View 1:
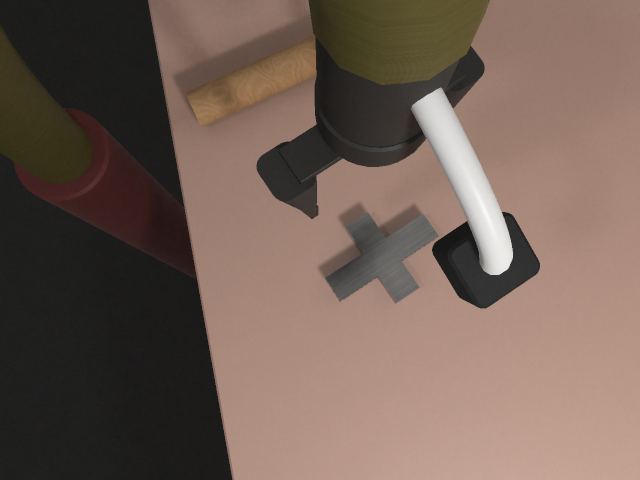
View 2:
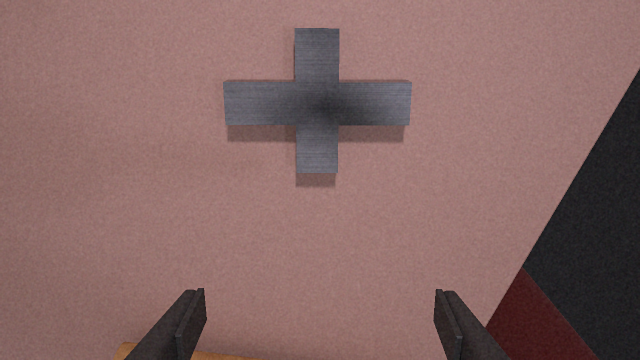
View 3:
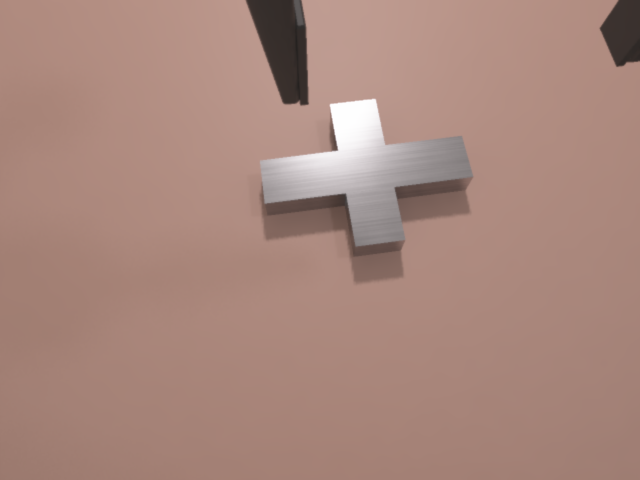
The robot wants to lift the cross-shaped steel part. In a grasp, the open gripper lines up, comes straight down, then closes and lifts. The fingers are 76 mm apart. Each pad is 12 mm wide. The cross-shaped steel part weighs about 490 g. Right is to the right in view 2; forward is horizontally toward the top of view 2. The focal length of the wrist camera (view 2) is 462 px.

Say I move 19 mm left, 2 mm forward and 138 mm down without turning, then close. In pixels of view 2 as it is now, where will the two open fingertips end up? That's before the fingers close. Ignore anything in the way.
(231, 175) and (354, 175)

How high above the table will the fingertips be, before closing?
11 mm

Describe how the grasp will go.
It slips out as the fingers close.

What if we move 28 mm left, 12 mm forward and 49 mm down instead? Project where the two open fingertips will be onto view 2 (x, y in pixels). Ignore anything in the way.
(167, 214) and (345, 214)

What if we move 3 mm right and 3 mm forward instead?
(213, 295) and (443, 296)
